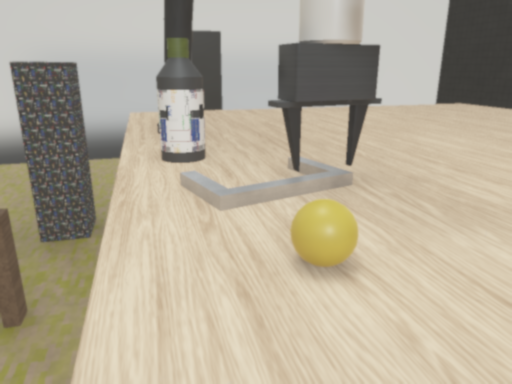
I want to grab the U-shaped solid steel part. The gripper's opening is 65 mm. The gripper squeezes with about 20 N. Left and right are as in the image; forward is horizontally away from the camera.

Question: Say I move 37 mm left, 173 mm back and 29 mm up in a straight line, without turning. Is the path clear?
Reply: Yes.
